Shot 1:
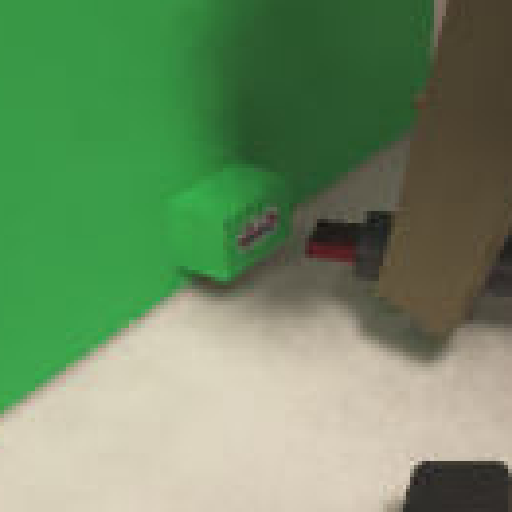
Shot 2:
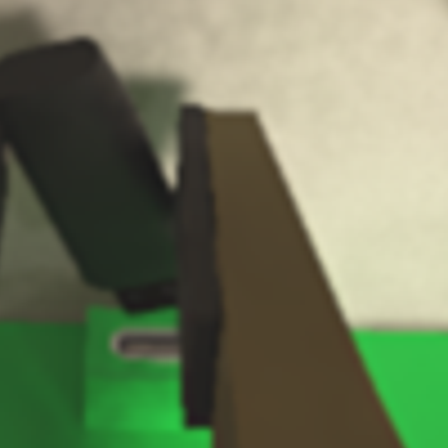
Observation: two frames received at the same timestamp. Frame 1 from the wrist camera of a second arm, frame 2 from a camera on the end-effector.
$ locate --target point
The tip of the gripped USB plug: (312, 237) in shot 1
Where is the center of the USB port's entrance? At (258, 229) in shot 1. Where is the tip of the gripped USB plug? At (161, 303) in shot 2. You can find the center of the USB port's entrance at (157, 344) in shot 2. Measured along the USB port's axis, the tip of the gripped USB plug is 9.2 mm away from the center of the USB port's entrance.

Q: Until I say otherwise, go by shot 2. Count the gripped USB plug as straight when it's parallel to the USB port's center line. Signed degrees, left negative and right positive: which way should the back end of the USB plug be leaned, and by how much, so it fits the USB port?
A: +20°
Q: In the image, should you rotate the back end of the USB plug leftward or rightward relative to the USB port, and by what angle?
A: Rightward, 20°
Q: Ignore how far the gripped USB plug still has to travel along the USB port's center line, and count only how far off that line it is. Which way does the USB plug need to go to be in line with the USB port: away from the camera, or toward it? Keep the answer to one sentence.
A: It needs to go away from the camera.
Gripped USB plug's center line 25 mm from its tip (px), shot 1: (495, 260)
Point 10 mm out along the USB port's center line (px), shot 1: (317, 248)
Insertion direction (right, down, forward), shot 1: [-0.87, -0.23, 0.43]
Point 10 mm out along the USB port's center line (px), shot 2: (161, 287)
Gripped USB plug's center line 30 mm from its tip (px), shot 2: (59, 102)
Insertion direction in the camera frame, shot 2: [-0.01, 0.69, 0.72]
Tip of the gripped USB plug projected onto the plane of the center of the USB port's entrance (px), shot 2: (157, 355)
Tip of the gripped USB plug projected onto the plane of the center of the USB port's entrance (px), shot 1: (257, 220)
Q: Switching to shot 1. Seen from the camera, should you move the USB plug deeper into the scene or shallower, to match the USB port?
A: Deeper
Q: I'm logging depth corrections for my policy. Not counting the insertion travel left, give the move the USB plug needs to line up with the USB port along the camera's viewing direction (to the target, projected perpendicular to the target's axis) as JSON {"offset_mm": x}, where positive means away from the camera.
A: {"offset_mm": 0.8}
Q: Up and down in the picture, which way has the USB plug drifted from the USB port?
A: Up
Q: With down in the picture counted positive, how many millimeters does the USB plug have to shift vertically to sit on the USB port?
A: 1.2 mm
